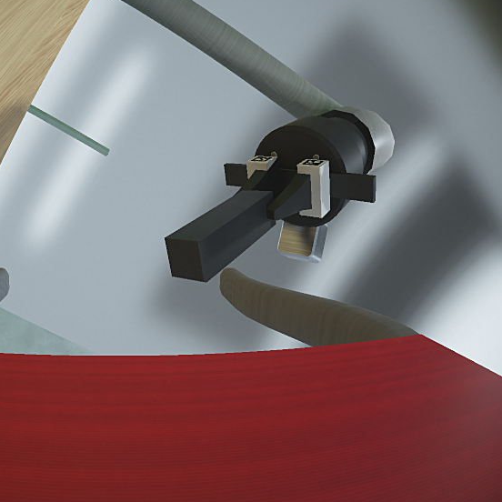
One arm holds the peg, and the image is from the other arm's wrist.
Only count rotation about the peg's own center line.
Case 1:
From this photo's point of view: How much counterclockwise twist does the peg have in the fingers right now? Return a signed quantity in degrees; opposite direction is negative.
4
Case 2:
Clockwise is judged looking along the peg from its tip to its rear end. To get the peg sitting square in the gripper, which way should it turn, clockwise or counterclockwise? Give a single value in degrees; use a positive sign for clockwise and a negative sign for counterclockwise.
4
